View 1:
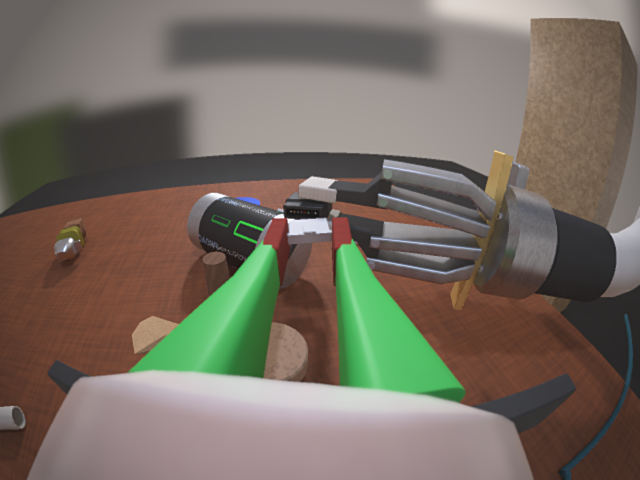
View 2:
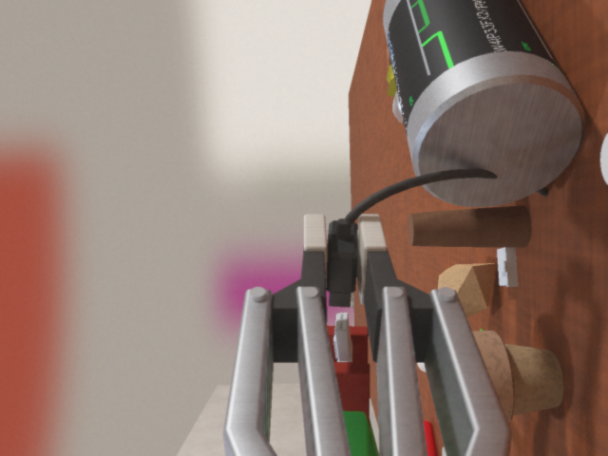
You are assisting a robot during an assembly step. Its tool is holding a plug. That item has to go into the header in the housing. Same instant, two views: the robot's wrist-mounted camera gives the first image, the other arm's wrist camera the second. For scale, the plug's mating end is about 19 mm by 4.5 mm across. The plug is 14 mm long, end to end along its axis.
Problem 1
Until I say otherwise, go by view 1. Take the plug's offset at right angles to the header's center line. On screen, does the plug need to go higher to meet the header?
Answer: Yes
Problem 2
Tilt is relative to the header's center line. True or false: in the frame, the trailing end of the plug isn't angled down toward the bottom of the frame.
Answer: False
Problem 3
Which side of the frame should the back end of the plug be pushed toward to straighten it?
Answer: Left
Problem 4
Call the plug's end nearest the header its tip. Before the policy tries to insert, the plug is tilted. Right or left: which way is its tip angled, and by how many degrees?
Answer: Left, 19 degrees
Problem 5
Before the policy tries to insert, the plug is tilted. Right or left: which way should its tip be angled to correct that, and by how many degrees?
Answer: Right, 19 degrees
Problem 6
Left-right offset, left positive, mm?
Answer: -6 mm
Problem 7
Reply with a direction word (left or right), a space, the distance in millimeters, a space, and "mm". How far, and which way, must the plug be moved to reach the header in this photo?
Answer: left 6 mm
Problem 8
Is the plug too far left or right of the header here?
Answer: right
